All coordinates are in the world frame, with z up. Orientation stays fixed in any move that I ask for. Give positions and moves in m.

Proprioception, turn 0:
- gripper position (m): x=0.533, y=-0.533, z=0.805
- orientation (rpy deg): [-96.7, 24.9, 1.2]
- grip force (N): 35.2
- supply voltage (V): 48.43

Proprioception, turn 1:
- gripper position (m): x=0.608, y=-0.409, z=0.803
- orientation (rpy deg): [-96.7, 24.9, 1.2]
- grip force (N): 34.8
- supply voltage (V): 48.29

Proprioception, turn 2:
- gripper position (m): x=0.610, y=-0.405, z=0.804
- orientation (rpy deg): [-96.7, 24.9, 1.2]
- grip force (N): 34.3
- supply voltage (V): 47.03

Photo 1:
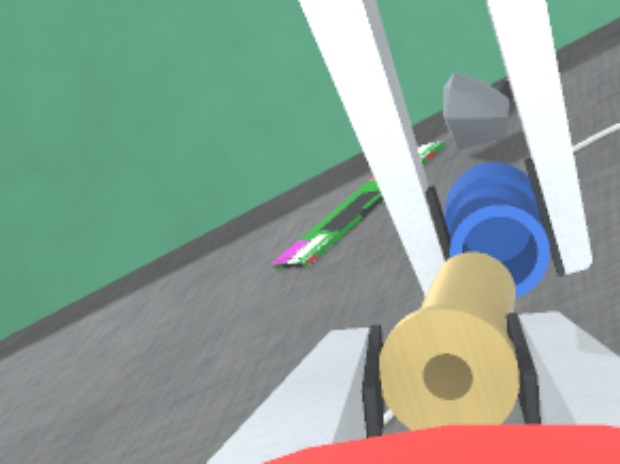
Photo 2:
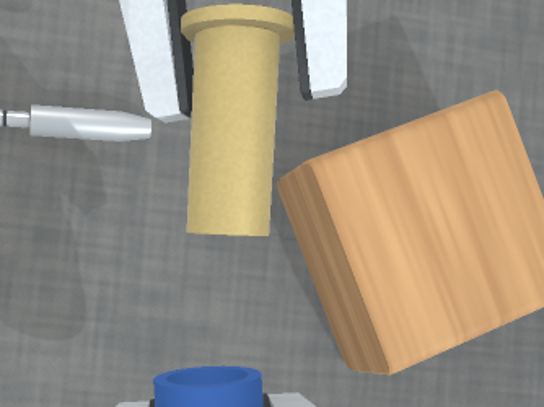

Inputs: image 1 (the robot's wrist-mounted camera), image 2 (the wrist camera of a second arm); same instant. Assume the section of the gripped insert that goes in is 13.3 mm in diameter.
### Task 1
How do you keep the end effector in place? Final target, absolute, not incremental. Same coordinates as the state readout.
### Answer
x=0.610, y=-0.405, z=0.804
